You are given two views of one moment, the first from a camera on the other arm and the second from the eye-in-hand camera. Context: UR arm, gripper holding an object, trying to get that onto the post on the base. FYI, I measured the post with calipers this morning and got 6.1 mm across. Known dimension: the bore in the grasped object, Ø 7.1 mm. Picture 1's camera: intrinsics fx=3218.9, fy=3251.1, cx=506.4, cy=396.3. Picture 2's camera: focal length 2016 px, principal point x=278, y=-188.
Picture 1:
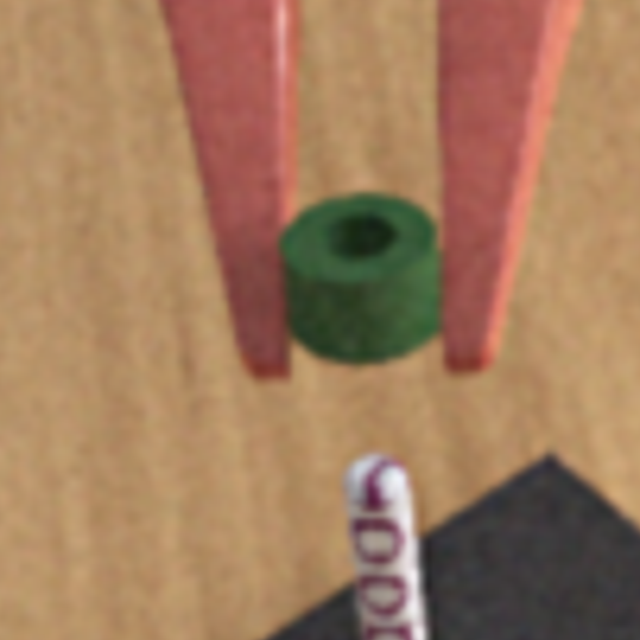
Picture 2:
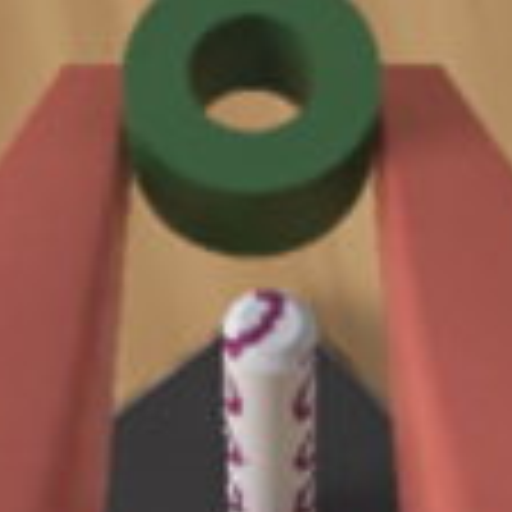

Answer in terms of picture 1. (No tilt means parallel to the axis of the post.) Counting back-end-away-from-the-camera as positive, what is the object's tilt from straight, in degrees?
9 degrees
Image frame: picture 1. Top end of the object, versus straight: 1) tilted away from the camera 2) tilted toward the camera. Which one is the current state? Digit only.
1
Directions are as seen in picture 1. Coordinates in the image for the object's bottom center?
x=367, y=321
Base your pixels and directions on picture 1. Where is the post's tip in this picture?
x=374, y=471
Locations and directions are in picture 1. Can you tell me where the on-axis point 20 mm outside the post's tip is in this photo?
x=356, y=322
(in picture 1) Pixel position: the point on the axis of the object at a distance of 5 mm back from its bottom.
x=362, y=276
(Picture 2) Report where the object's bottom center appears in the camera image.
x=252, y=145
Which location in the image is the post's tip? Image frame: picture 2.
x=270, y=322
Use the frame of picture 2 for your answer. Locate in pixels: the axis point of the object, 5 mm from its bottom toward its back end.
x=252, y=106
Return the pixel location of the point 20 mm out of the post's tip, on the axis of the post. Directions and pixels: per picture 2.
x=268, y=145
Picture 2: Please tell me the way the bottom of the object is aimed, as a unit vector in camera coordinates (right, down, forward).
[-0.01, 0.57, 0.82]
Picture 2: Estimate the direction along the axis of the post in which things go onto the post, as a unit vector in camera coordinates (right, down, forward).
[0.00, 0.70, 0.72]
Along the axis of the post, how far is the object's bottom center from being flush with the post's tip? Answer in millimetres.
20.0 mm
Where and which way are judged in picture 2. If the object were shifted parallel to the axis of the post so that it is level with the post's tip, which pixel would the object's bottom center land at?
x=255, y=322
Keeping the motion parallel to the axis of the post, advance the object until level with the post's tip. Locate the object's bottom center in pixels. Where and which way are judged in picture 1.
x=384, y=471
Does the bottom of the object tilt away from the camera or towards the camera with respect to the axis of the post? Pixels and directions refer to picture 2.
away
